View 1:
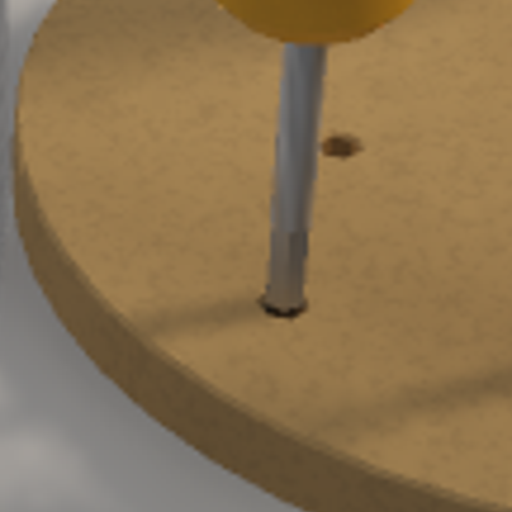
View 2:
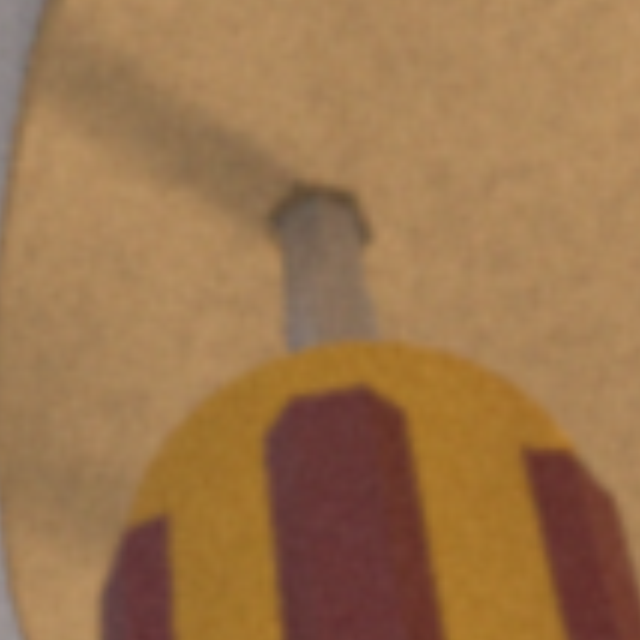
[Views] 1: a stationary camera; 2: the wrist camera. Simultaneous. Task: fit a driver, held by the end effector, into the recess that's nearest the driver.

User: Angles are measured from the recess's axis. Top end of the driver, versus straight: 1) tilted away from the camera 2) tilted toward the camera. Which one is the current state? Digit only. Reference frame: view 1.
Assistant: 1

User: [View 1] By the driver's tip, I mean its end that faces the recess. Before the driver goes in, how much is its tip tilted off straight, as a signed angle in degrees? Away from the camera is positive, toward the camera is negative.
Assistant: -5.5°

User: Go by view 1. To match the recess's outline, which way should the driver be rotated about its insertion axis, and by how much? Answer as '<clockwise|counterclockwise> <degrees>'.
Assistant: counterclockwise 20.1
